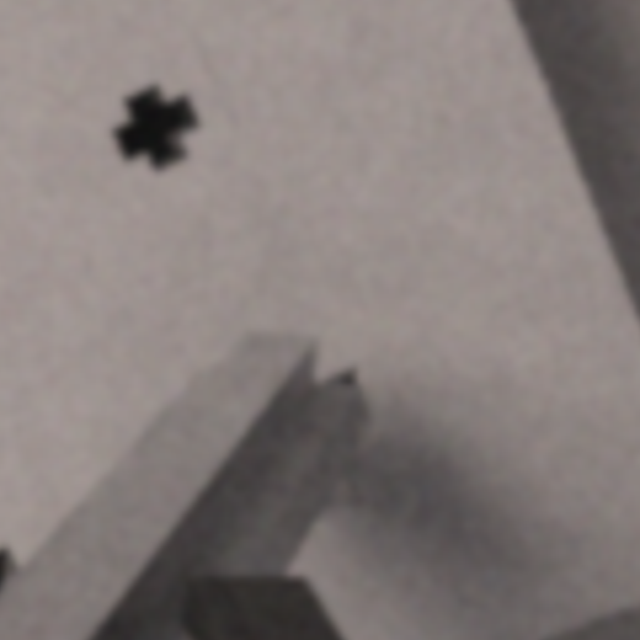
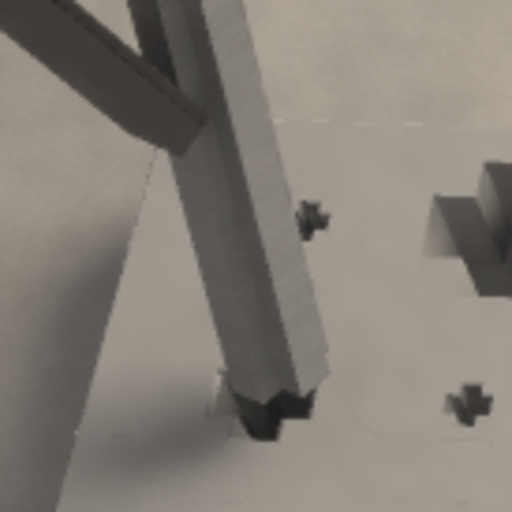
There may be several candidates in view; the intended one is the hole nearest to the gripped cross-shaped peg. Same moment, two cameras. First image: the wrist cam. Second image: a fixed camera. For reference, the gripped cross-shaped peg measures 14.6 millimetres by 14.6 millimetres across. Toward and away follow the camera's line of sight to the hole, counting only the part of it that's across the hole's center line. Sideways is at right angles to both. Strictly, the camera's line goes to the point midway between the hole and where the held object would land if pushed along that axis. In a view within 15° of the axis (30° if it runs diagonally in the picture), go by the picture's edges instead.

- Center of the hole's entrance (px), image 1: [293, 441]
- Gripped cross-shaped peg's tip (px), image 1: [276, 411]
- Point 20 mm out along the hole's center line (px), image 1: [322, 480]
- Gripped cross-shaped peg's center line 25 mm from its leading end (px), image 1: [209, 502]
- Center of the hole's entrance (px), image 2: [262, 395]
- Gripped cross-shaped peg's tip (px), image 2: [280, 371]
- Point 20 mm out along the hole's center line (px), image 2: [226, 333]
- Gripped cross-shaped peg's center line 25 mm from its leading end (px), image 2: [248, 246]
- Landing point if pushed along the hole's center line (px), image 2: [293, 393]
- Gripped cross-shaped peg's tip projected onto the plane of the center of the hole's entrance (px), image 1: [267, 399]
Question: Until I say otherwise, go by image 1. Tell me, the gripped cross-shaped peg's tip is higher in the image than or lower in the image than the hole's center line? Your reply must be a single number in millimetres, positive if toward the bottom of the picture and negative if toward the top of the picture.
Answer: -4.0
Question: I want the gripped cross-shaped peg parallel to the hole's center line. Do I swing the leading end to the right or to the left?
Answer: Left
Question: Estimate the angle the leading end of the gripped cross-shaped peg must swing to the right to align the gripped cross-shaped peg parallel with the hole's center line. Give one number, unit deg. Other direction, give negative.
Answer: -18
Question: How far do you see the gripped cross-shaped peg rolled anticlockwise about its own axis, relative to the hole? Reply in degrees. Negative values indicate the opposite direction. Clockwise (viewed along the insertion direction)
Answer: -26
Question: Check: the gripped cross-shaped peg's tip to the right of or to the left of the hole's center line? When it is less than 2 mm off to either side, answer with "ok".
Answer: Left
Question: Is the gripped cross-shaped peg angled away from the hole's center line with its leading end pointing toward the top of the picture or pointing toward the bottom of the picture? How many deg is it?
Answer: 9° up
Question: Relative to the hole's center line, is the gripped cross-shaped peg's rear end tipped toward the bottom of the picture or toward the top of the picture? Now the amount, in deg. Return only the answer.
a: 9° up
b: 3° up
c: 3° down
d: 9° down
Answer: d
